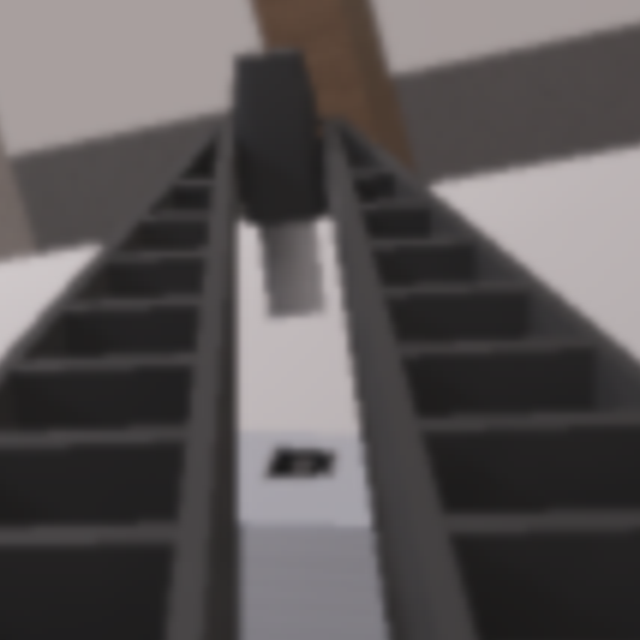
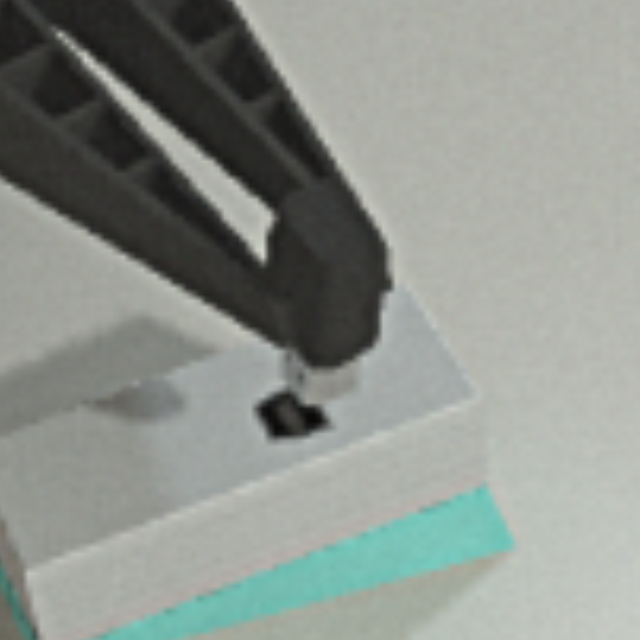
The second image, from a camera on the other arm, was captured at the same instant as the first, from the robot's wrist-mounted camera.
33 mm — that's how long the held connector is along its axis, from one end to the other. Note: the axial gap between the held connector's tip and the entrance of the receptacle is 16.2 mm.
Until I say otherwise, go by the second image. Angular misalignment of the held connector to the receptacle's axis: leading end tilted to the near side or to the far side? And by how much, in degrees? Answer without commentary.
6° to the far side

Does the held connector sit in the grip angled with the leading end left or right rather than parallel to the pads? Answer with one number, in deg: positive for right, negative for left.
-3

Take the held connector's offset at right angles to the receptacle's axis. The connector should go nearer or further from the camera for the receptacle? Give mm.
Further, 8 mm.

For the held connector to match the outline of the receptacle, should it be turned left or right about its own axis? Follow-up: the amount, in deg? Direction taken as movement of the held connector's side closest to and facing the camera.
Unclear from this view: somewhere between 13° left and 20° right. A closer look or another angle would help.
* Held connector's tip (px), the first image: [296, 310]
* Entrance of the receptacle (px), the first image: [301, 463]
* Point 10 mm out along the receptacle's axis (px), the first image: [295, 386]
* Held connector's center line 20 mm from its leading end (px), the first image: [279, 153]
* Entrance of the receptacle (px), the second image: [290, 414]
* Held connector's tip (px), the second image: [316, 380]
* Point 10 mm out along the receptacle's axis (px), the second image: [286, 366]
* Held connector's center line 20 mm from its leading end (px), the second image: [323, 285]
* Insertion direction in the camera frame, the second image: [0.16, 0.55, 0.82]
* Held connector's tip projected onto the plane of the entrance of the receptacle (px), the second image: [322, 459]
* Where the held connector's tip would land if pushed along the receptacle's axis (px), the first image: [306, 430]
